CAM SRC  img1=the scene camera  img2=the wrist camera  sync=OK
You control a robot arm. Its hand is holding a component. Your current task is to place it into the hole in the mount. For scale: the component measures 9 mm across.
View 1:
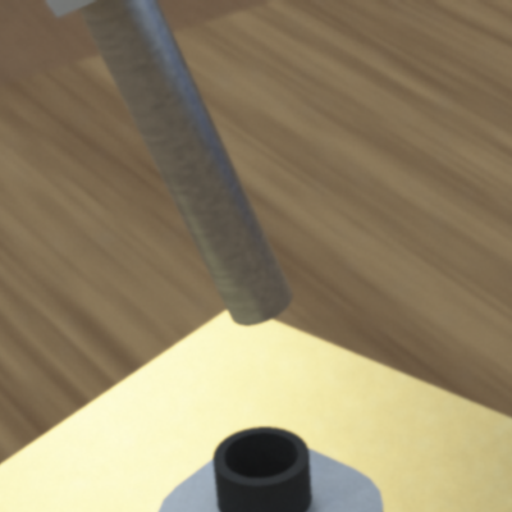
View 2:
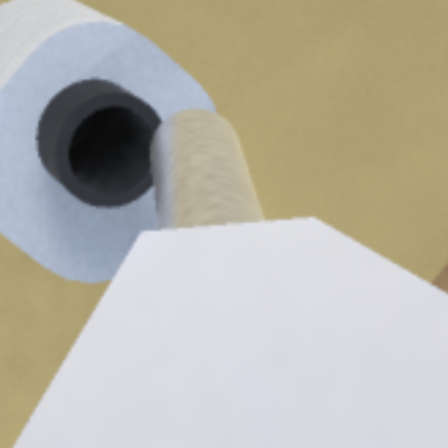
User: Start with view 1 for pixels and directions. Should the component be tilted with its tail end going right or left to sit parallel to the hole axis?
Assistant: right
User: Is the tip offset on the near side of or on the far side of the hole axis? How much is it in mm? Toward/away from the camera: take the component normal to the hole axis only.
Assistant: 4.9 mm to the far side
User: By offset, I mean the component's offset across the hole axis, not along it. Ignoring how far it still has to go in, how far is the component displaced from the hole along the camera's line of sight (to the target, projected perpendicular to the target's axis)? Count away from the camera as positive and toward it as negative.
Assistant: +4.9 mm
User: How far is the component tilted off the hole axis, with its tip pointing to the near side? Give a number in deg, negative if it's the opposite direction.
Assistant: -1
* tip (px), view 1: (261, 304)
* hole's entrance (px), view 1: (260, 455)
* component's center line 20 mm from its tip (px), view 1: (203, 182)
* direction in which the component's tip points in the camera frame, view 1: [0.35, 0.71, 0.61]
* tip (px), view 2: (195, 152)
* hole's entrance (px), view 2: (112, 150)
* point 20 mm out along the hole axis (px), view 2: (173, 197)
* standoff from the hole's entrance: 21.6 mm
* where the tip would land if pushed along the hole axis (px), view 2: (125, 107)
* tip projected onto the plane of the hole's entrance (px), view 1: (271, 433)
